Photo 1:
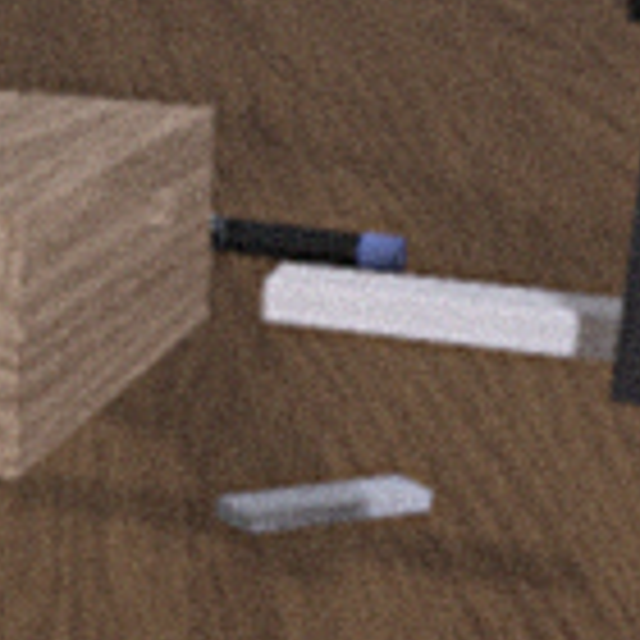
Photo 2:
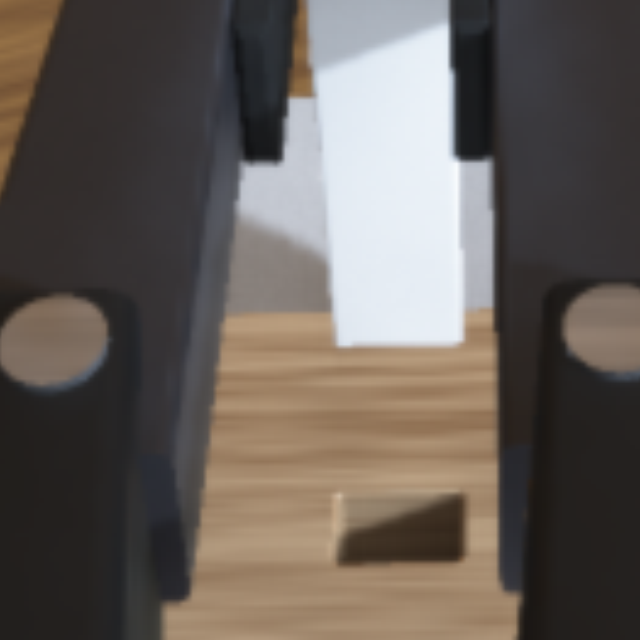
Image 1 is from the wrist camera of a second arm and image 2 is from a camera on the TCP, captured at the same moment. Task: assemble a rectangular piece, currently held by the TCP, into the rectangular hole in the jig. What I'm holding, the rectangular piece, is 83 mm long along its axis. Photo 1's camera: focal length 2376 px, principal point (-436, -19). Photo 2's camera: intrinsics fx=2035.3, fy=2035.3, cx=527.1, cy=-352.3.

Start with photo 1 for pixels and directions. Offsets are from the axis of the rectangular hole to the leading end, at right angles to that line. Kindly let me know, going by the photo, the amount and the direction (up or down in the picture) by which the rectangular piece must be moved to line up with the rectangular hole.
Up, 8.2 mm

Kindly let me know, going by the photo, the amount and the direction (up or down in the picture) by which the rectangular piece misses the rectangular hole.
Down, 8.2 mm

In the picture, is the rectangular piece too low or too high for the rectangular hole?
It's too low in the picture.

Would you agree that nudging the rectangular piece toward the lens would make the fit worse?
No

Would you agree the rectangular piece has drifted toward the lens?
No

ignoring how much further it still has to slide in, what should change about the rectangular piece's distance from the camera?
make it closer
